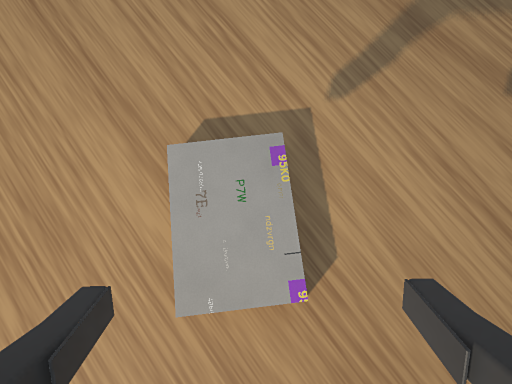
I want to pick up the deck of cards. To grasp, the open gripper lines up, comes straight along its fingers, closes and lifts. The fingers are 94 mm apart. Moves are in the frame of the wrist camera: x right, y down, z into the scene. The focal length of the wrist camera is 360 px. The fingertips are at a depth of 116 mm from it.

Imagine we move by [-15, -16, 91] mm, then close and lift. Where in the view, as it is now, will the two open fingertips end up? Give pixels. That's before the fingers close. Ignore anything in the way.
[149, 224] and [312, 220]

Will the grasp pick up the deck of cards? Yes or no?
Yes

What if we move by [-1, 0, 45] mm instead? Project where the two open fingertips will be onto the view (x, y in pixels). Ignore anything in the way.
[151, 270] and [360, 265]

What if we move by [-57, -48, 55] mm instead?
[38, 164] and [235, 160]
